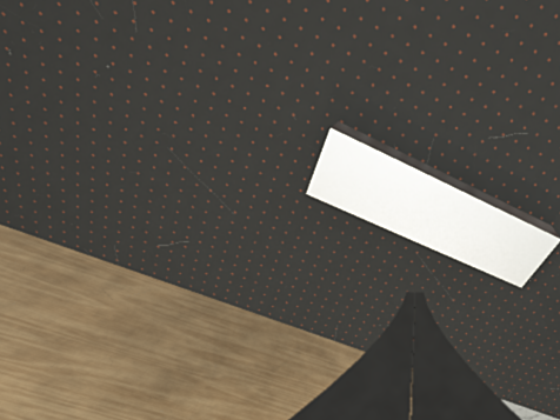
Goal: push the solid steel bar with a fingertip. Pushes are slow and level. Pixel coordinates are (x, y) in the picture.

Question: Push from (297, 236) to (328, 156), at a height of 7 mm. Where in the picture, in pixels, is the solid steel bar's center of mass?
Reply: (436, 210)

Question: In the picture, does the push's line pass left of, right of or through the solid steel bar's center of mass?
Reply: Left of it

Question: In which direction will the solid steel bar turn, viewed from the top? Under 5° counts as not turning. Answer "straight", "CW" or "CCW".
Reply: CW
